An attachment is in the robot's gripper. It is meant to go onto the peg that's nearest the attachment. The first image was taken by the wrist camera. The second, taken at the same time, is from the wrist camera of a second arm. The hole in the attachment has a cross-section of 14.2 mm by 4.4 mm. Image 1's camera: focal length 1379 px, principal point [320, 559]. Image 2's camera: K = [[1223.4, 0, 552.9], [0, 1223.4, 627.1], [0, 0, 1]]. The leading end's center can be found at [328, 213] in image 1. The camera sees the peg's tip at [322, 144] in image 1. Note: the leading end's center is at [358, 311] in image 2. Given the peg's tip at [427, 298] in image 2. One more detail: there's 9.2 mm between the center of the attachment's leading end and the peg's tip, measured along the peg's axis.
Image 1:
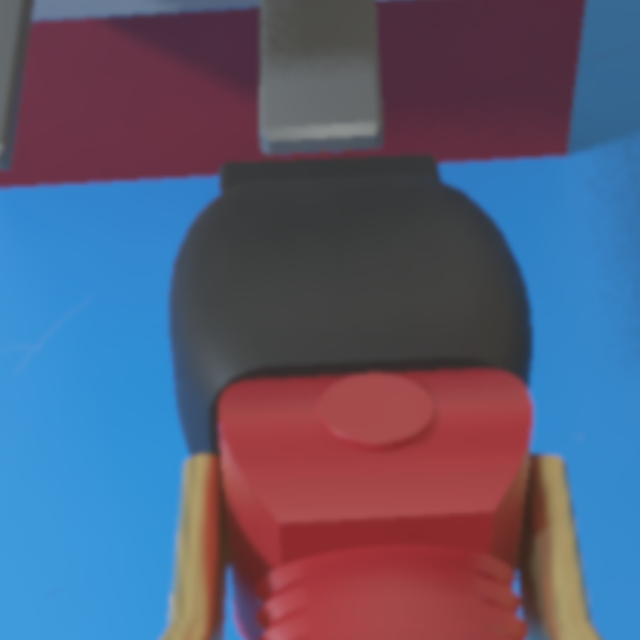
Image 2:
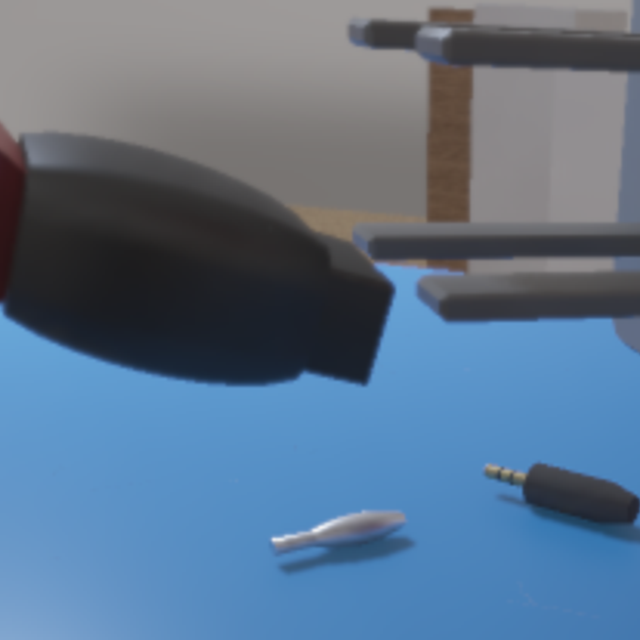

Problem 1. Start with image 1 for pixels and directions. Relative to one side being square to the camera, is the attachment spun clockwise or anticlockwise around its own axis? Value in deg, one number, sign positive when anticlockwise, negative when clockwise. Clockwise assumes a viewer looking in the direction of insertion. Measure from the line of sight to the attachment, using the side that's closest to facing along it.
-7

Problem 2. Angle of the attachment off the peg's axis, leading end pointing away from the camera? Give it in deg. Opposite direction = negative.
+17

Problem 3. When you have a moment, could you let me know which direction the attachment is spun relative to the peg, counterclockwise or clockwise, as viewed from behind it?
Clockwise

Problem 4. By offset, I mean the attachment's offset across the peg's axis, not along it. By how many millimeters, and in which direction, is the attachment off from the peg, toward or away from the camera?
1 mm away from the camera

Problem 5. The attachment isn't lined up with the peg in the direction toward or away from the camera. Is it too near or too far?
Too far
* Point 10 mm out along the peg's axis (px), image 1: [324, 210]
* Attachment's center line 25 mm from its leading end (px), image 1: [347, 341]
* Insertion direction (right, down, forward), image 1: [-0.02, -0.85, 0.52]
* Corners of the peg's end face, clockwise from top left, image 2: [416, 281], [439, 300], [439, 316], [416, 296]
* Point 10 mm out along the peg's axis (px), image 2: [351, 300]
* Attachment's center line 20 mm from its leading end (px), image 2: [200, 270]
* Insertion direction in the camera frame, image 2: [0.94, -0.11, 0.33]
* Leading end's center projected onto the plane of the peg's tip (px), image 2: [428, 309]
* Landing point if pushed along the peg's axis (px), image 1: [326, 153]
